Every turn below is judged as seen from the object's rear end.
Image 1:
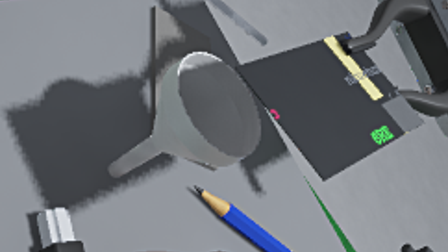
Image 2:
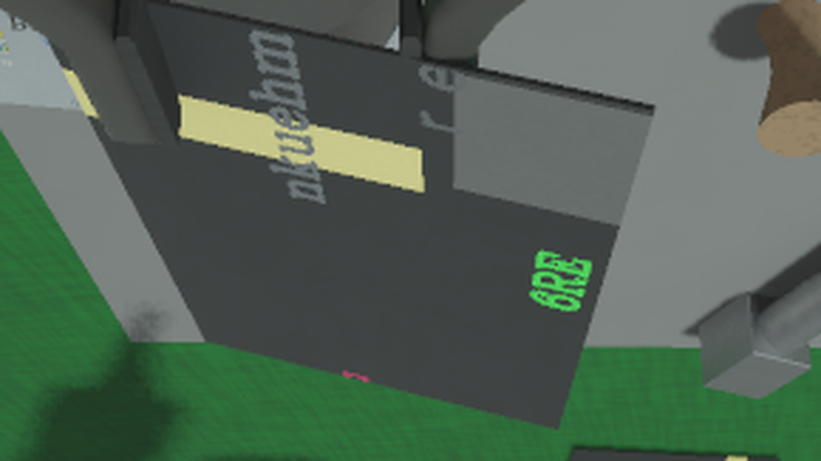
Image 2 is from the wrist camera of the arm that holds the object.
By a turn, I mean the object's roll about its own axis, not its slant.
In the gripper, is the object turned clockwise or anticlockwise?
Clockwise
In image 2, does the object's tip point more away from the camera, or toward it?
Away
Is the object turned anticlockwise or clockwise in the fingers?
Clockwise
